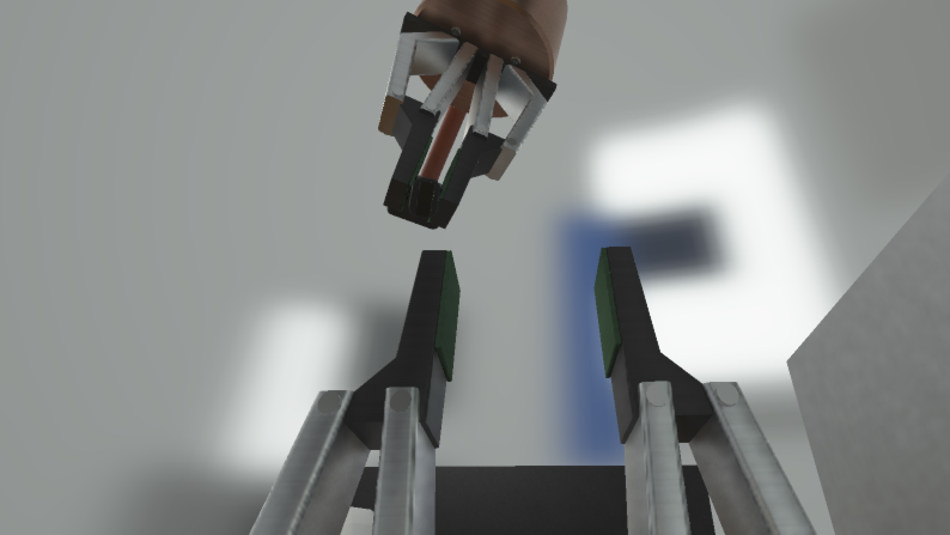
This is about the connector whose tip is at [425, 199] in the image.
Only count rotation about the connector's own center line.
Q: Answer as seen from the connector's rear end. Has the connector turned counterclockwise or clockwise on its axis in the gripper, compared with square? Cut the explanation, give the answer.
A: Clockwise

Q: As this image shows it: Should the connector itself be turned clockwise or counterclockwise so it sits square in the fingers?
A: Clockwise

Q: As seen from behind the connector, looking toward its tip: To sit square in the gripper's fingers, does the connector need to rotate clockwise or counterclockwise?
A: Counterclockwise

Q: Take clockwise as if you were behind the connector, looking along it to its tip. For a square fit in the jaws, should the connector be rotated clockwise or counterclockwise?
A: Counterclockwise
